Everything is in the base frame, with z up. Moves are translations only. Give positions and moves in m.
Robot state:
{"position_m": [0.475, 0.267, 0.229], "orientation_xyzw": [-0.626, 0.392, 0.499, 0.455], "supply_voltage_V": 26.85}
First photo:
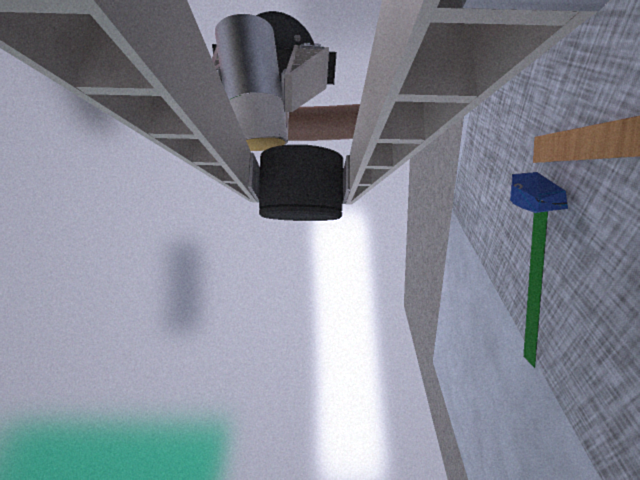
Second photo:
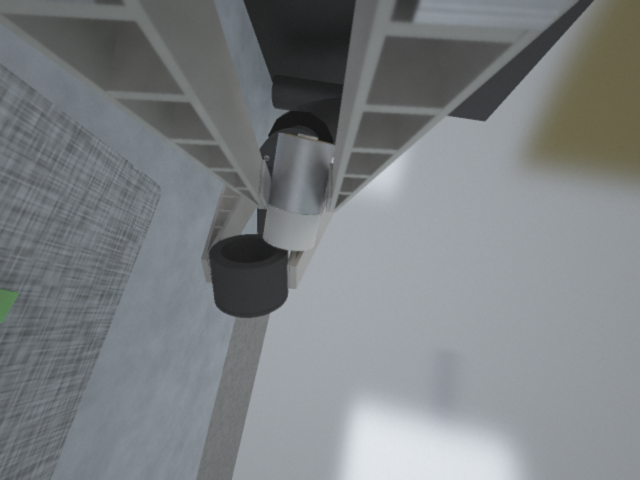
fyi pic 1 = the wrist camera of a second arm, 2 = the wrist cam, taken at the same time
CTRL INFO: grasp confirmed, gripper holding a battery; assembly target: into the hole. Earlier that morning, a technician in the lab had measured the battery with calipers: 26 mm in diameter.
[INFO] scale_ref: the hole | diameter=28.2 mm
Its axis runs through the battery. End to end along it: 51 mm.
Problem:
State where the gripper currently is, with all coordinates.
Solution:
[0.475, 0.267, 0.229]

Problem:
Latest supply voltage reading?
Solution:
26.85 V

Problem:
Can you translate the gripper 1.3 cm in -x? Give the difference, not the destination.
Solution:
[-0.013, 0.000, 0.000]
